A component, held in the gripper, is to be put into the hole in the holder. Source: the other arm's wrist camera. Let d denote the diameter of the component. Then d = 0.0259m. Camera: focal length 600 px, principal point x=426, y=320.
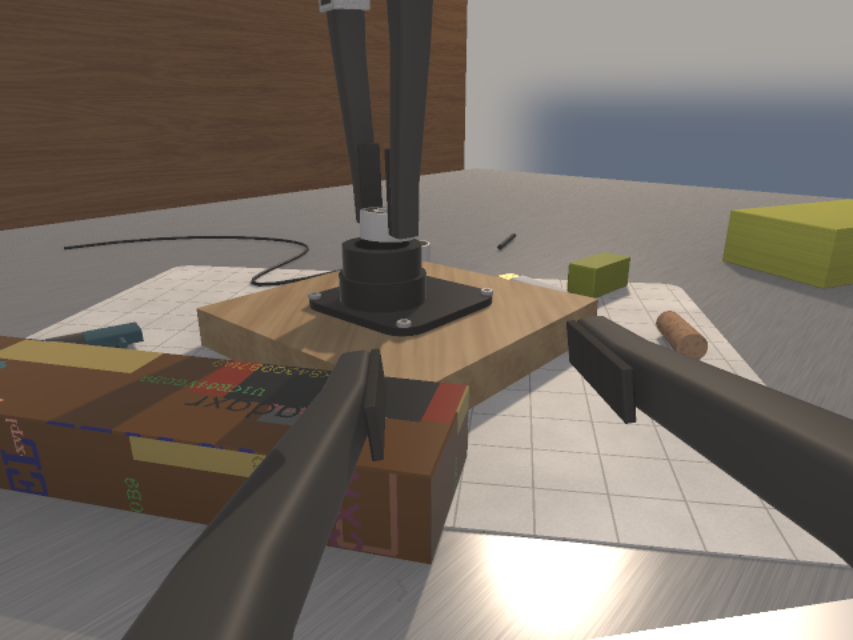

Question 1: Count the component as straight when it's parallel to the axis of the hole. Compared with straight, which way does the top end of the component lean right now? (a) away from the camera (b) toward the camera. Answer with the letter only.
a

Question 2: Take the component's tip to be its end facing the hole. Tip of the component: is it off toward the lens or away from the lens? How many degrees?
Toward the lens, 2°

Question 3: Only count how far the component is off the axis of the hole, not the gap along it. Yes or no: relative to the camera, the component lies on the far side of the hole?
Yes

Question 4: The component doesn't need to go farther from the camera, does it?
No, it doesn't.

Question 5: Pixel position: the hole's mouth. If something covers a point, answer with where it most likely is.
x=381, y=243

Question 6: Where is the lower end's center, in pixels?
x=386, y=237

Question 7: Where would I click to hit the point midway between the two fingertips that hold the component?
x=385, y=228

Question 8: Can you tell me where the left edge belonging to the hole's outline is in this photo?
x=353, y=244

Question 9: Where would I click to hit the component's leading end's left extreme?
x=359, y=236

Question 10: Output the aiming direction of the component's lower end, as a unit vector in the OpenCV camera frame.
[-0.04, 0.95, 0.30]

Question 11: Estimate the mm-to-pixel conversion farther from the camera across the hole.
0.5

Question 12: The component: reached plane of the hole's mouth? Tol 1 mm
yes

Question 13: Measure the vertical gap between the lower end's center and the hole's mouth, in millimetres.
1 mm

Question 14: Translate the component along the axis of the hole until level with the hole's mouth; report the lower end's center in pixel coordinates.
x=387, y=239

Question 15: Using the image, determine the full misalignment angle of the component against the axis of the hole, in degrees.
3°
